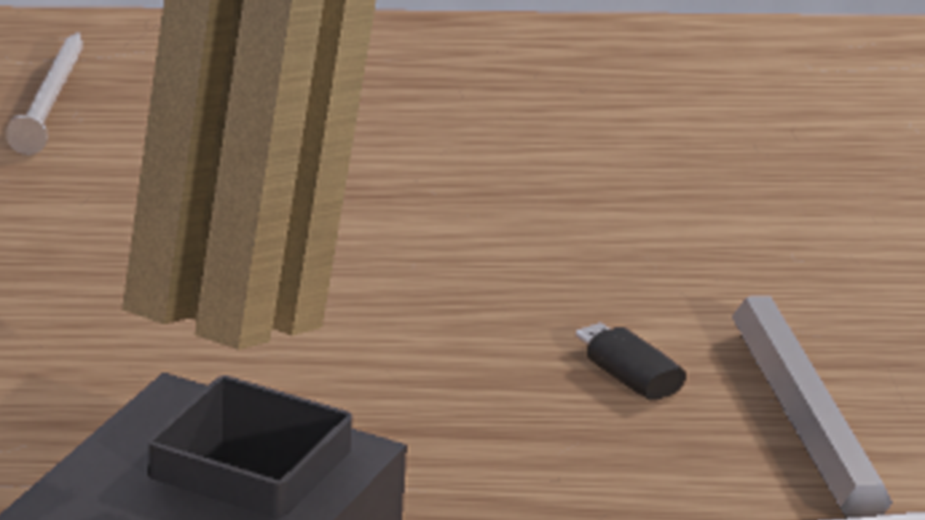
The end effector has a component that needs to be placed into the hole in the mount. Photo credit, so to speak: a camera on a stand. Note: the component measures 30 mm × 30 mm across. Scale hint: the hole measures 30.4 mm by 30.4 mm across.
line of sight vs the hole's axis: 59°
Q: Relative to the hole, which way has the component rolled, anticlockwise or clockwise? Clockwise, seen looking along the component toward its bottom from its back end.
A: clockwise
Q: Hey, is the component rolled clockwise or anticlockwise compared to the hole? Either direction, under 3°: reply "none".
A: clockwise
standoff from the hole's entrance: 23.8 mm
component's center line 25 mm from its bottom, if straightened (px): [224, 210]
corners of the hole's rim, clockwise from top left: [152, 441], [223, 377], [348, 414], [279, 481]
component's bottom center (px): [222, 319]
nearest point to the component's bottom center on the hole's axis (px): [253, 329]
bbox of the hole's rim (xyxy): [152, 377, 348, 481]
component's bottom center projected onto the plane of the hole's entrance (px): [220, 417]
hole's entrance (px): [250, 427]
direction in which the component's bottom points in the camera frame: [-0.12, 0.91, 0.41]
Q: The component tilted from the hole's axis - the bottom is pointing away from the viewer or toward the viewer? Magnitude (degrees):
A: 14° toward
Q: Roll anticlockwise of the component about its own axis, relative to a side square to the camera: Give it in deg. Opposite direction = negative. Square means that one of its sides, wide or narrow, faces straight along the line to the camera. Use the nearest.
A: -34
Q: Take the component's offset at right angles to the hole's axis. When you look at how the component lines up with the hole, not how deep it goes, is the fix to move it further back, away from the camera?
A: No
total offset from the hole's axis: 7.6 mm
